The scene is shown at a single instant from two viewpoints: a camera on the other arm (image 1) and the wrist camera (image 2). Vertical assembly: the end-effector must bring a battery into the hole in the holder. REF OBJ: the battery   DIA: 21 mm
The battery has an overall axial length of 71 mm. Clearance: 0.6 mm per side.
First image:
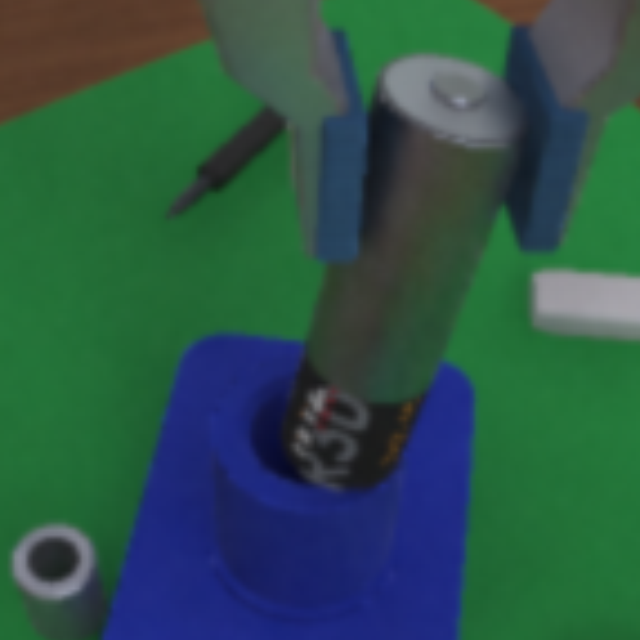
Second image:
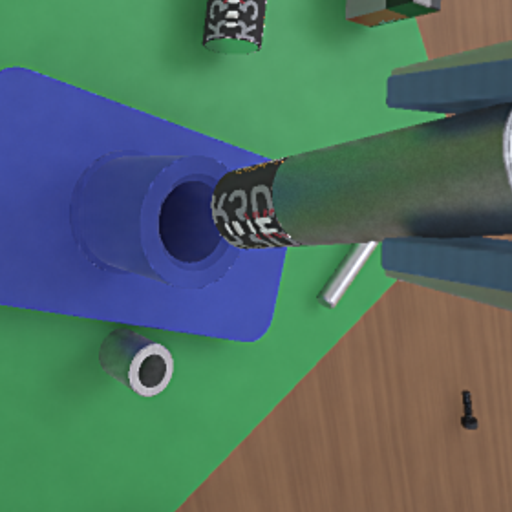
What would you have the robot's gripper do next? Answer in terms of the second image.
Swing the battery's tail end 9° down in the image and 4° away from the camera, pivoting on its tip. Move the battery 5.0 mm down in the image and 8.7 mm towards the camera. Then slide it straight in.
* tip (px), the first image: (341, 442)
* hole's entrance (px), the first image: (310, 427)
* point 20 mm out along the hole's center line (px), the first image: (314, 353)
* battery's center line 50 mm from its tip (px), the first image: (417, 214)
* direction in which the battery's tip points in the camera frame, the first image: [-0.15, 0.69, 0.71]
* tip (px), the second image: (243, 208)
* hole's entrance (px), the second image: (197, 222)
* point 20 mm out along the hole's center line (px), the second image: (250, 230)
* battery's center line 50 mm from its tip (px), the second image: (423, 181)
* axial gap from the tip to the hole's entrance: 7.3 mm
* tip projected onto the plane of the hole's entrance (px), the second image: (224, 206)
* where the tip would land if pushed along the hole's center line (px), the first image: (338, 467)

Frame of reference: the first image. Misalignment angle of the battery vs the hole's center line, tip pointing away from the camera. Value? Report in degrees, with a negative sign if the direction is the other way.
-4

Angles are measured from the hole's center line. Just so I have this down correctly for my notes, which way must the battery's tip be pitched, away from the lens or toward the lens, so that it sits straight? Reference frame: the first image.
Away
